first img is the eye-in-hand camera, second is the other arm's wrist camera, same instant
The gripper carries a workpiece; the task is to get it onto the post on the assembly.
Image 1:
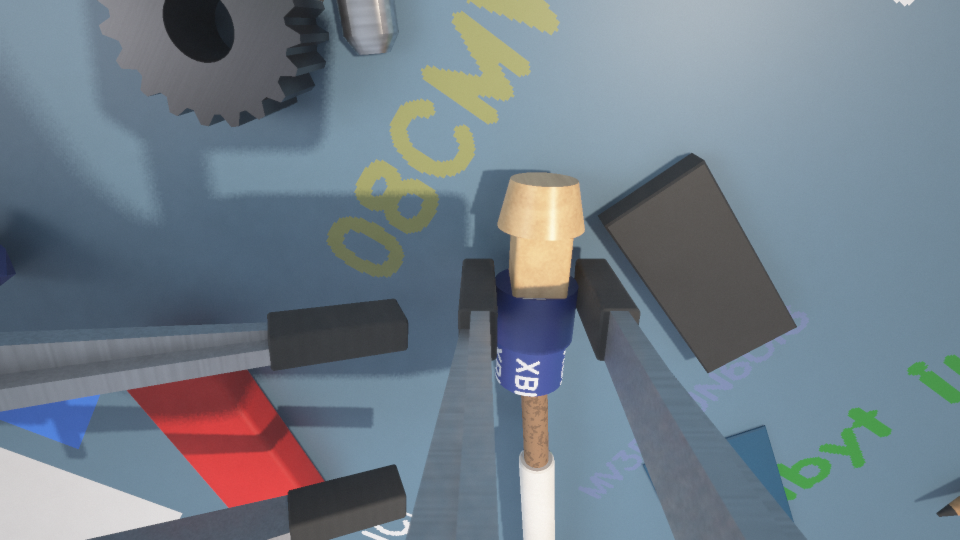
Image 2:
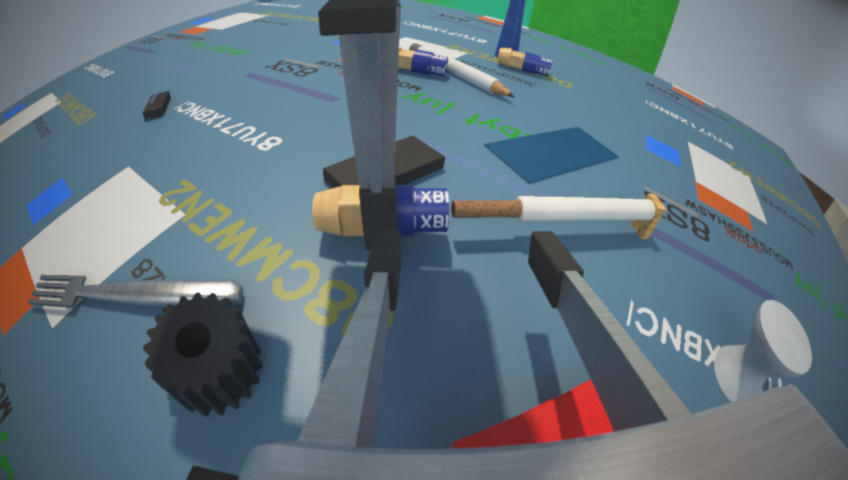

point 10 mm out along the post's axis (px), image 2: (432, 209)
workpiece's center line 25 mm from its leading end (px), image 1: (534, 301)
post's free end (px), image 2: (453, 209)
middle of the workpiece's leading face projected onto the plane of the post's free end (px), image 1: (528, 385)
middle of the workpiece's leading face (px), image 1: (528, 375)
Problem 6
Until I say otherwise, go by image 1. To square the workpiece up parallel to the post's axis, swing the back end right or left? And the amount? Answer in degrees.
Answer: 6° left
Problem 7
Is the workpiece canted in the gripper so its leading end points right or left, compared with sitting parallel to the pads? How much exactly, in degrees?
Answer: 2° left
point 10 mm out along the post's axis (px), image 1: (533, 356)
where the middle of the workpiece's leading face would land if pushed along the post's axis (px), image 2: (454, 210)
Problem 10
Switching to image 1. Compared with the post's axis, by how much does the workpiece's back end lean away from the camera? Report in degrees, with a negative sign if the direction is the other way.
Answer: 5
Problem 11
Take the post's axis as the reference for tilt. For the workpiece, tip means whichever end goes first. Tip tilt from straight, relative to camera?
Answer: 5° toward the camera.
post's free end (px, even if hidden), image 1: (533, 382)
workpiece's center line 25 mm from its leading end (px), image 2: (391, 210)
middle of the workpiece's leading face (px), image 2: (446, 210)
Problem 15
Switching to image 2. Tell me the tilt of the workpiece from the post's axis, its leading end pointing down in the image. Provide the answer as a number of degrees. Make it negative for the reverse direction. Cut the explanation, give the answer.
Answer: 1
